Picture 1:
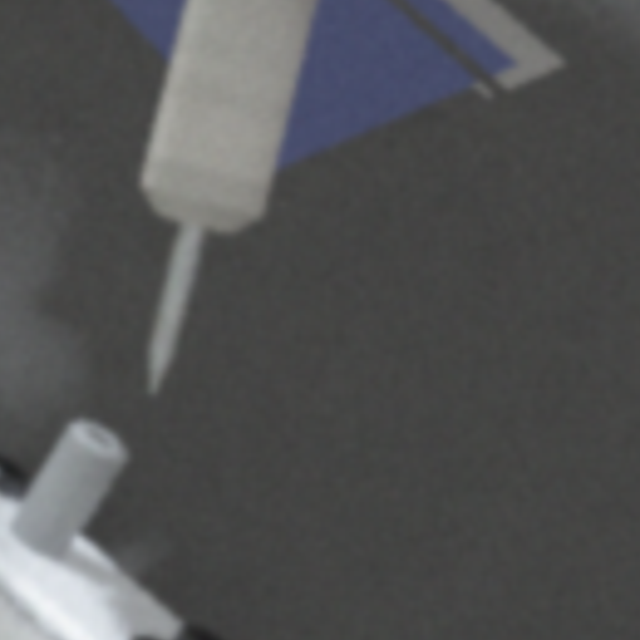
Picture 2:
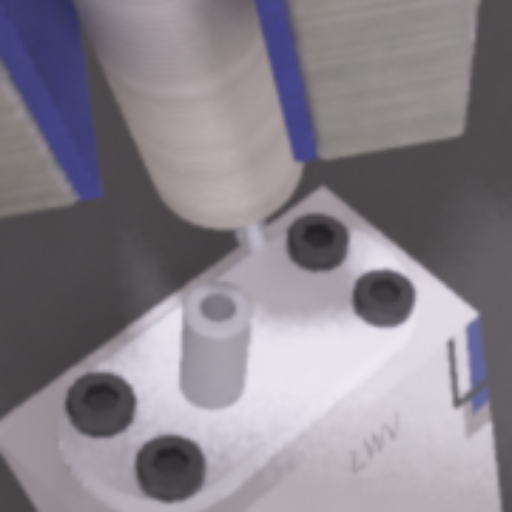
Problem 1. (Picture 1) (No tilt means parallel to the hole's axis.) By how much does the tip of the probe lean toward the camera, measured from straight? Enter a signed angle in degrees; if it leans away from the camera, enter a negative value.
5°
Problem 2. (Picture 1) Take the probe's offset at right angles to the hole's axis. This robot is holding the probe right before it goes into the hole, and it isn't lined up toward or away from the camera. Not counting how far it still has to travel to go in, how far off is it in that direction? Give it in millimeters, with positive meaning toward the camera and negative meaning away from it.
+2.4 mm
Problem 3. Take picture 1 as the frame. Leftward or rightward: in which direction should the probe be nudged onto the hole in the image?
Leftward
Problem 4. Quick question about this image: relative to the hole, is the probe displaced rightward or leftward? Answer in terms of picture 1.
It's displaced rightward.
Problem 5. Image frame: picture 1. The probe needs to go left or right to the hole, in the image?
Left
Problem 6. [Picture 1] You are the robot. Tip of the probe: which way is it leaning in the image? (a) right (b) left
a
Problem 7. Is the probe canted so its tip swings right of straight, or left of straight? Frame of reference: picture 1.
Right
